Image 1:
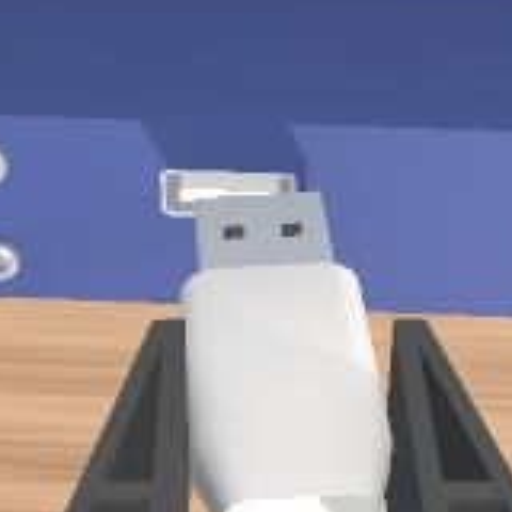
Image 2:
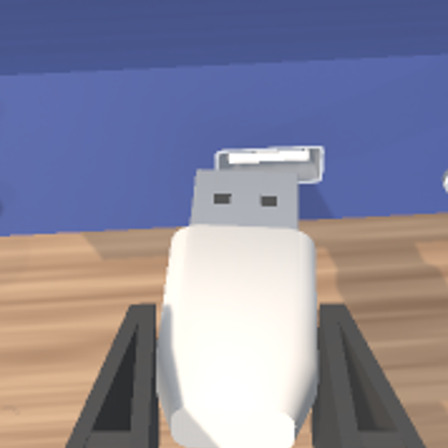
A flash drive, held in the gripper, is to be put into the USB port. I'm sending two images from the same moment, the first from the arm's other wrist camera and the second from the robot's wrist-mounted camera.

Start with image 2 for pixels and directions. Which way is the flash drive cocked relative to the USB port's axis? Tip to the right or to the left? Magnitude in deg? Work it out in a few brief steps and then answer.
Tip at (246, 184)
30 mm back along its center line: (235, 374)
If it were straight, that would be at (280, 373)
The difference has a component of 43.5 px to the left
At about 10.33 px/mm, that's 43.5 / 10.33 = 4.2 mm
Its tail end leans asin(4.2 / 30) = 8° that way, so its tip points to the right
So: right, 8°

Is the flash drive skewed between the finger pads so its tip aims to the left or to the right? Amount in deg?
right, 4°
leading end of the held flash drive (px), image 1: (257, 210)
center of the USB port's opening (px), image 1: (228, 194)
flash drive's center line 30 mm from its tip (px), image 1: (290, 453)
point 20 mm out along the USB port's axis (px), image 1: (211, 340)
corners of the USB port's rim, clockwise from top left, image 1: (164, 173), (291, 177), (291, 216), (166, 211)
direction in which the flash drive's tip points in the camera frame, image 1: [-0.06, -0.55, 0.83]
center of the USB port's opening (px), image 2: (269, 166)
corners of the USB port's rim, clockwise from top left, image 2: (218, 153), (320, 147), (318, 179), (218, 185)
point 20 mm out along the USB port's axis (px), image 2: (292, 279)
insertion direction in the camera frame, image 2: [-0.06, -0.56, 0.83]
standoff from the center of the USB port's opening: 2.8 mm
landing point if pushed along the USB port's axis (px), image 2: (244, 170)
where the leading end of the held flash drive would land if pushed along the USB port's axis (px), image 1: (259, 192)

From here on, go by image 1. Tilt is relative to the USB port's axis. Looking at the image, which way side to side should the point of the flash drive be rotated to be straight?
Right

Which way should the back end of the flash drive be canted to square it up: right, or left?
It should be canted left.

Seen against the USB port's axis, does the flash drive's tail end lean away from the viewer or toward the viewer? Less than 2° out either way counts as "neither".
neither
